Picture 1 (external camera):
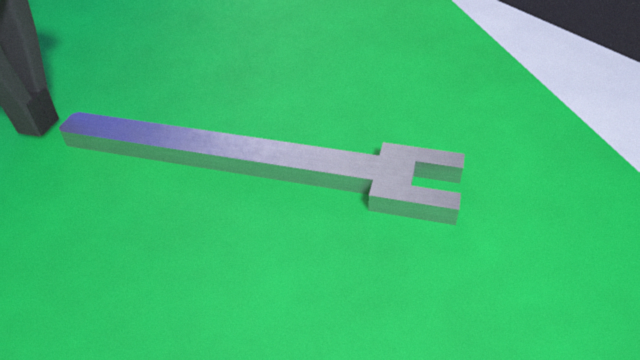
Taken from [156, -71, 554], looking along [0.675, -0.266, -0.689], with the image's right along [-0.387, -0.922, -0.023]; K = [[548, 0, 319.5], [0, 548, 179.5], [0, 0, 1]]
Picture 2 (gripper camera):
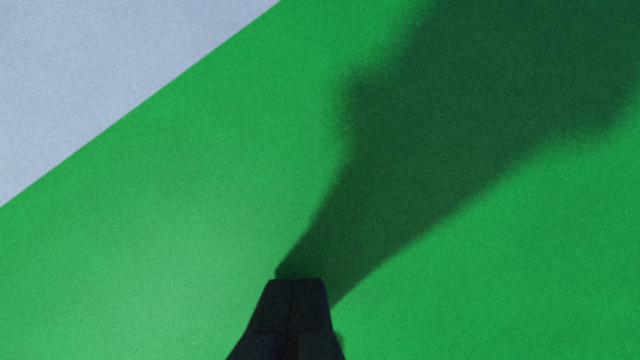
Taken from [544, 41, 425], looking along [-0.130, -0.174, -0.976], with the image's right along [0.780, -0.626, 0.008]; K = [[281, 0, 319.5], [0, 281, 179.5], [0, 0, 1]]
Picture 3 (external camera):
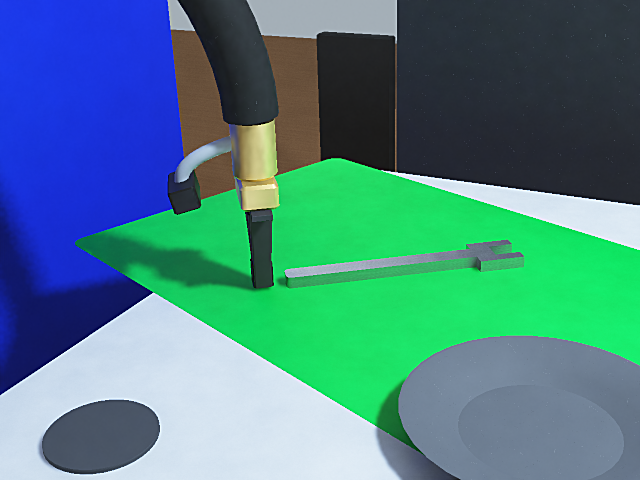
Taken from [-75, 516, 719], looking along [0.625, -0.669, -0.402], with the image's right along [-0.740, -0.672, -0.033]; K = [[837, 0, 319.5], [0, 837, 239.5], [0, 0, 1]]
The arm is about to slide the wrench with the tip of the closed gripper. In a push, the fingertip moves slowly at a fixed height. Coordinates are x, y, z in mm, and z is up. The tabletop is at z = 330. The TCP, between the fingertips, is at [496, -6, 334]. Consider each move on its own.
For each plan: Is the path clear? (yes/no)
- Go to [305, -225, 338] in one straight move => no
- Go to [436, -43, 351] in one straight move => no
